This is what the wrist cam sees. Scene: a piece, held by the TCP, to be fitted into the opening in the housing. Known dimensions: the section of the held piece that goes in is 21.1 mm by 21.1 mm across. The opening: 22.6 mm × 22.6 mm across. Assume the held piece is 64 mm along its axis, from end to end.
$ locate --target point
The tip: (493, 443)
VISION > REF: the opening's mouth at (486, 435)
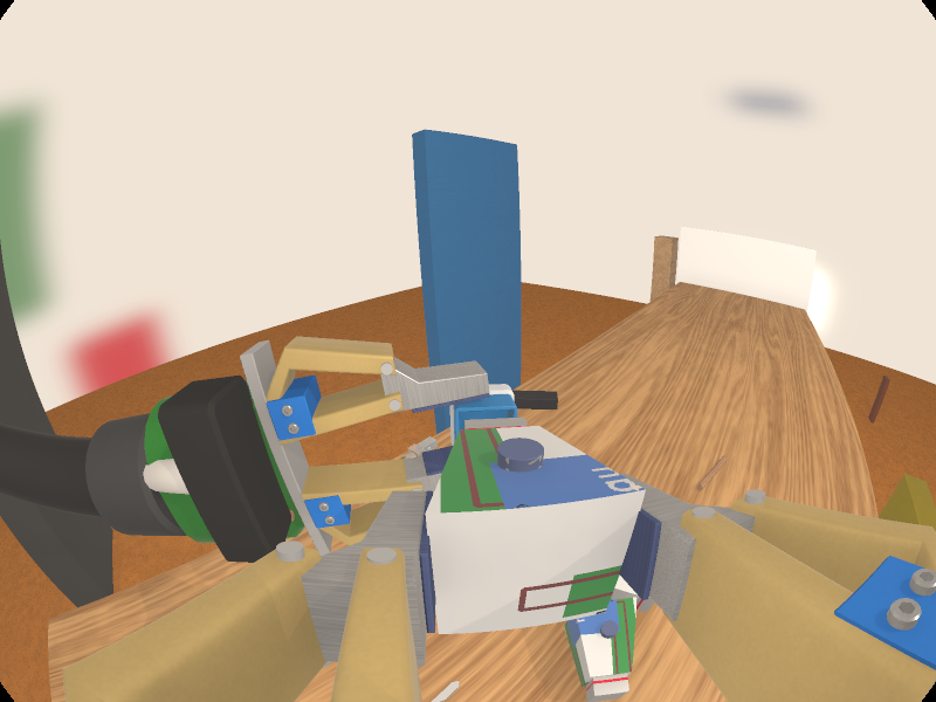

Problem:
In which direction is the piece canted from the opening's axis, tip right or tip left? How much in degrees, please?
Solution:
0 deg

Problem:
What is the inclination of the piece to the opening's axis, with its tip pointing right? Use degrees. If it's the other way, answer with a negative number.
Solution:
0

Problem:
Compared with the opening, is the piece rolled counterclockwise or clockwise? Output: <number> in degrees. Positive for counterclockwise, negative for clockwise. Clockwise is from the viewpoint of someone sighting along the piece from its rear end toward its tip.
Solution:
0

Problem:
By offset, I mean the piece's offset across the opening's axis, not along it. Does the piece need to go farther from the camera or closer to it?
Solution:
Farther from the camera, by 6.3 mm.

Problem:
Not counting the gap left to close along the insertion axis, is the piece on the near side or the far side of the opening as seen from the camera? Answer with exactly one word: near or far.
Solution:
near

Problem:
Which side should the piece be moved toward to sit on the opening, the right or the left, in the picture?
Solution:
left

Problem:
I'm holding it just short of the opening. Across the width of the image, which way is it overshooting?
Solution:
To the right.

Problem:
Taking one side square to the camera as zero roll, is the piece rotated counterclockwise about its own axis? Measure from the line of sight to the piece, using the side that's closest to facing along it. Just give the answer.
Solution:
no

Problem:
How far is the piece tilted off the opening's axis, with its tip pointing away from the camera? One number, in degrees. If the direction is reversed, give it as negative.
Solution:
2

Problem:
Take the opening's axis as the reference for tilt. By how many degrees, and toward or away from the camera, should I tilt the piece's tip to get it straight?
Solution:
2 degrees, toward the camera.

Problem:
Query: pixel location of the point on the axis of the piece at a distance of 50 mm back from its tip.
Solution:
(521, 536)

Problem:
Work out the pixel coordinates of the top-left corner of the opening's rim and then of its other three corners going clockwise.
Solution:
(458, 412), (513, 409), (511, 456), (459, 459)

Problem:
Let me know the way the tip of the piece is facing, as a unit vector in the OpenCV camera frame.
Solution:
[-0.07, -0.23, 0.97]

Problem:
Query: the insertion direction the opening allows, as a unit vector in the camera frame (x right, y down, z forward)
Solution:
[-0.07, -0.25, 0.96]

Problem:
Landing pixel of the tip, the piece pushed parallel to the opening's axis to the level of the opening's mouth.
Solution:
(487, 421)
